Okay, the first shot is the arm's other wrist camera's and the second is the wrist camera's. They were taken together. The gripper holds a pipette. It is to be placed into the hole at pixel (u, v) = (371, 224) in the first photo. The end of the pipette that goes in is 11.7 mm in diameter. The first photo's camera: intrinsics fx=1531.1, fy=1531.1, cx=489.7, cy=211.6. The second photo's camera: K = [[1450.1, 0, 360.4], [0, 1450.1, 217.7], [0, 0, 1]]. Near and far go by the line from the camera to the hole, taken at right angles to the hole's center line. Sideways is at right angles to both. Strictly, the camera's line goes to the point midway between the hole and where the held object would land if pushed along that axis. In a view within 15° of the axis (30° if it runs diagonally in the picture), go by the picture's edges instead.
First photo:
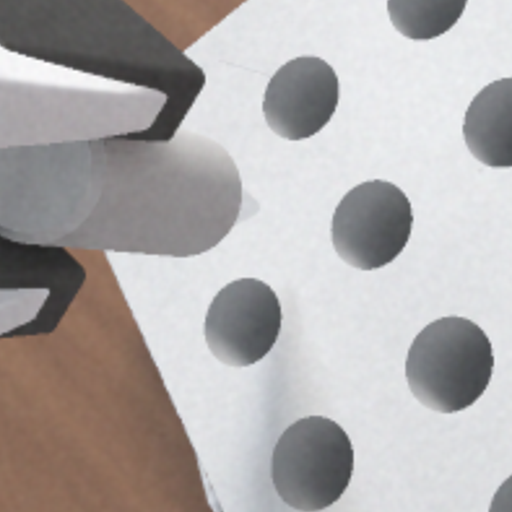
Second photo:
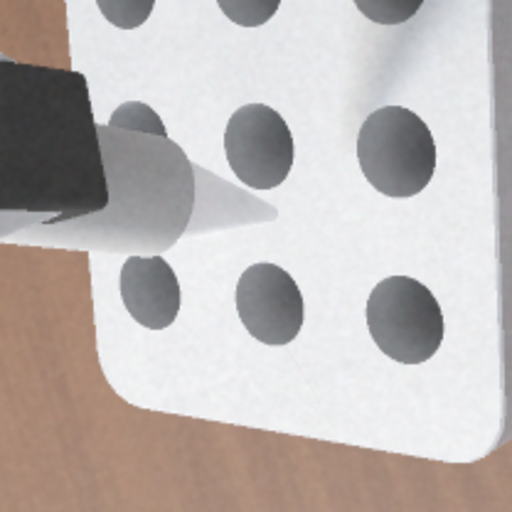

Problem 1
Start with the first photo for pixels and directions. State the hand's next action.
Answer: Swing the pipette's rear end 5° toward the top of the picture and 16° to the far side, pivoting on its tip. Move the pipette 4.6 mm toward the top of the picture and 11.0 mm to the near side. Then guide it straight in.
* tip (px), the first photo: (251, 207)
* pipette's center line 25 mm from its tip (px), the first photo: (171, 192)
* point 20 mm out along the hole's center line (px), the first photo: (292, 185)
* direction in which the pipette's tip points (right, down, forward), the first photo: [0.21, 0.06, 0.98]
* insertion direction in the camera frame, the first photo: [0.41, 0.24, 0.88]
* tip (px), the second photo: (271, 213)
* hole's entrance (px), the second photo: (258, 146)
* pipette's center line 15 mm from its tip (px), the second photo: (190, 201)
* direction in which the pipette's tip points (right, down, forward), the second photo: [0.61, 0.09, 0.79]
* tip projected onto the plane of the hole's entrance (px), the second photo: (318, 199)
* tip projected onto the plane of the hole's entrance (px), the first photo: (294, 226)

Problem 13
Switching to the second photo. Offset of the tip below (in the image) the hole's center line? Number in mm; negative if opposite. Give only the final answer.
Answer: 9.1
